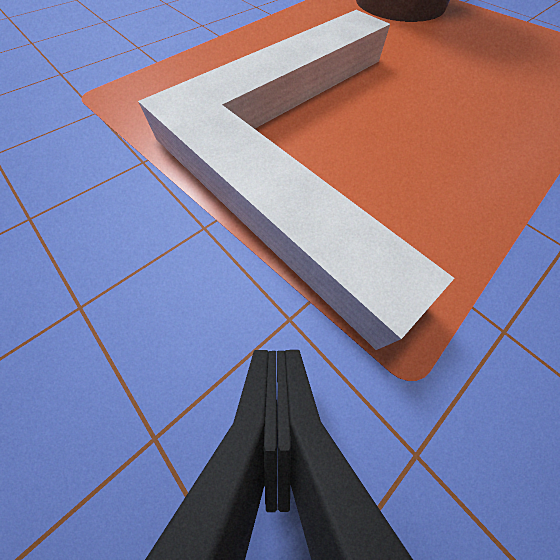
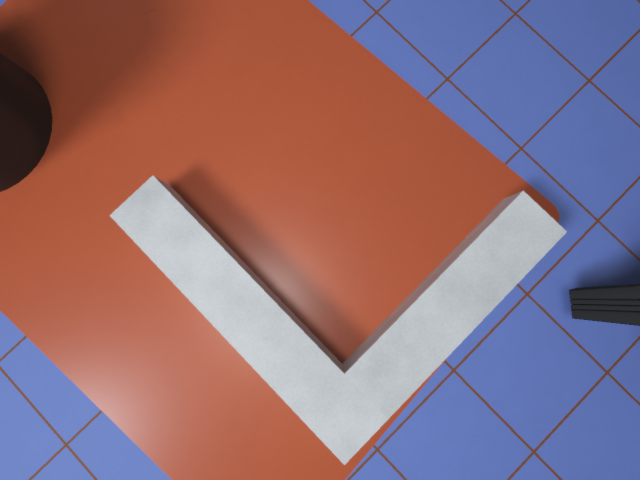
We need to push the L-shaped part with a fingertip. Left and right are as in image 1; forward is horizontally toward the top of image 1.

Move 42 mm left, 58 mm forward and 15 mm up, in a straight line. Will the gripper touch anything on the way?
No

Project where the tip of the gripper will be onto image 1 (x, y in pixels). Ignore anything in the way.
(165, 202)

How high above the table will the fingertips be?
23 mm
